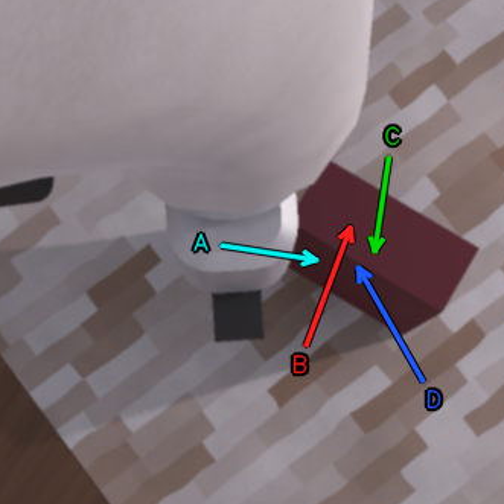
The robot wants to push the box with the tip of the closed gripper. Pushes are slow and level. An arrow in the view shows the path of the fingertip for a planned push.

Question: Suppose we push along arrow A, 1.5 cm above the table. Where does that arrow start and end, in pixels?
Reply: From (222, 245) to (315, 259)

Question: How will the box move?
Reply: It slides along with almost no turn.
